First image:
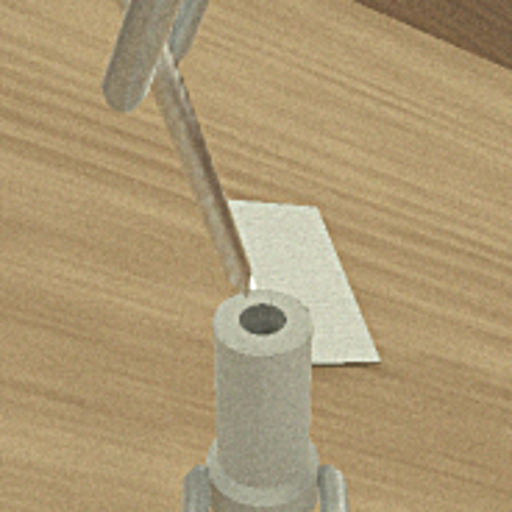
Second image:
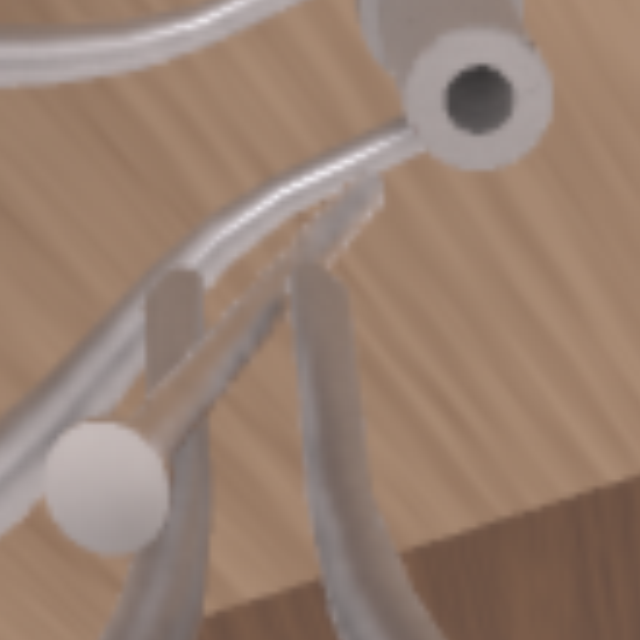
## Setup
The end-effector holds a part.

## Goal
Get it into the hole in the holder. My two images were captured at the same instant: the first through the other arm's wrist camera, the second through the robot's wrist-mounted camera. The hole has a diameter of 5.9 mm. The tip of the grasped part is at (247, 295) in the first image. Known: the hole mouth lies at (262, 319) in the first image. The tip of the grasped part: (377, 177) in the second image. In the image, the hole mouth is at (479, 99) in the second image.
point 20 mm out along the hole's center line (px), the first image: (262, 187)
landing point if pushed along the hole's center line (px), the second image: (363, 126)
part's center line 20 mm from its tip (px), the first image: (203, 180)

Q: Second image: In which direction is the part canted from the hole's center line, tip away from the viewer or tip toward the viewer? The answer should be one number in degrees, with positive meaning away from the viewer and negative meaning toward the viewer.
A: 11
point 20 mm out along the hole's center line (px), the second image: (516, 186)
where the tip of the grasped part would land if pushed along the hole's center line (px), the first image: (247, 374)
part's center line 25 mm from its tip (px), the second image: (299, 266)
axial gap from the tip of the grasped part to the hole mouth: 11.9 mm

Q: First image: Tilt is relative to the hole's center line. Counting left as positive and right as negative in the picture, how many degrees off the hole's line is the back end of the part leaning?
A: 12°

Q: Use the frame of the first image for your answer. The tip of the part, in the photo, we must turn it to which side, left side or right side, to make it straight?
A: left
